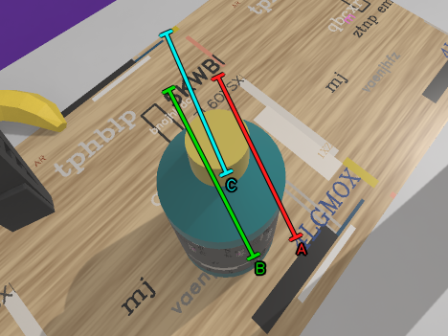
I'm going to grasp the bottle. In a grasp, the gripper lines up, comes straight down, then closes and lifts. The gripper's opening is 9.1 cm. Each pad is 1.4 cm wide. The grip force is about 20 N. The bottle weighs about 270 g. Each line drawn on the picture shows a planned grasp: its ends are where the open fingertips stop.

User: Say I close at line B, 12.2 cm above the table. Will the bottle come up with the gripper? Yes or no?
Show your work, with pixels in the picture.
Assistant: Open fingertips: [168, 89] and [253, 256]
Way in: clear.
The fingers overlap it by 2.0 cm from their tips.
Width at the pads: 2.7 cm
Once gripped, the pads press on it about 5° from head-on.
Weight: about 270 g
Center of mass: [224, 199], 0.8 cm horizontally from the middle of where it's gripped
The pads can hold that.
Answer: Yes
